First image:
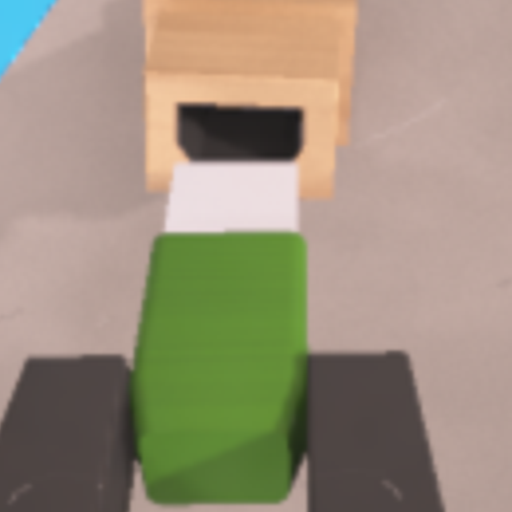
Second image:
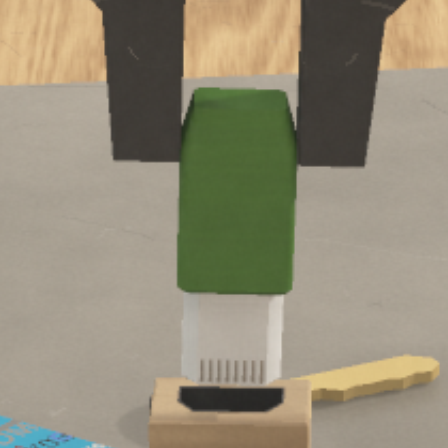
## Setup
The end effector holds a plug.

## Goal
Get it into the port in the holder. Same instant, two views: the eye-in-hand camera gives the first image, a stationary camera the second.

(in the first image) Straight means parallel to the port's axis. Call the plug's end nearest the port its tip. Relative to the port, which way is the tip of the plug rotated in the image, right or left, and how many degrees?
Left, 1.8 degrees
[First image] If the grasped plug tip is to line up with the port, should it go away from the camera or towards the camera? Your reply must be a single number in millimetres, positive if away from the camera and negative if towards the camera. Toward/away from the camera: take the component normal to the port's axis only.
-3.9
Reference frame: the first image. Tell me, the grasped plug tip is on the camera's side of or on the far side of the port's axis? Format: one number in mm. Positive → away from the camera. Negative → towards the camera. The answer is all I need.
3.9
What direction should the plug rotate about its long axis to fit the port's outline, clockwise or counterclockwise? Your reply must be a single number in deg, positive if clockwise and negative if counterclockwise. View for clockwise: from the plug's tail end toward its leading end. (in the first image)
2.9
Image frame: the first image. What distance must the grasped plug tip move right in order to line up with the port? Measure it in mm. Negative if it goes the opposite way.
-0.6
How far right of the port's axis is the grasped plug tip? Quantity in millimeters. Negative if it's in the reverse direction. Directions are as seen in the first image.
0.6
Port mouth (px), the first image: (240, 139)
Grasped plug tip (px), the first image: (237, 192)
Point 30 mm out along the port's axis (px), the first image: (216, 306)
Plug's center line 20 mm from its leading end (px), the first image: (228, 305)
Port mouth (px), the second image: (230, 399)
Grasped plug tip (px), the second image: (230, 375)
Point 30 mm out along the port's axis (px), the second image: (230, 204)
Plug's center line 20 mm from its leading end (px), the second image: (235, 244)
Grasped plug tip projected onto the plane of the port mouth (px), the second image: (230, 409)
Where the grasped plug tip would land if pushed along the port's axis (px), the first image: (241, 165)
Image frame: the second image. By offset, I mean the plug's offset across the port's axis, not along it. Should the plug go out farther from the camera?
Yes
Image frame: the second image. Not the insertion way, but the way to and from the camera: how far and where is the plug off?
3.9 mm too close to the camera
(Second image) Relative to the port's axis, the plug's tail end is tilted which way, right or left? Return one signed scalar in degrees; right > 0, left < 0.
1.8
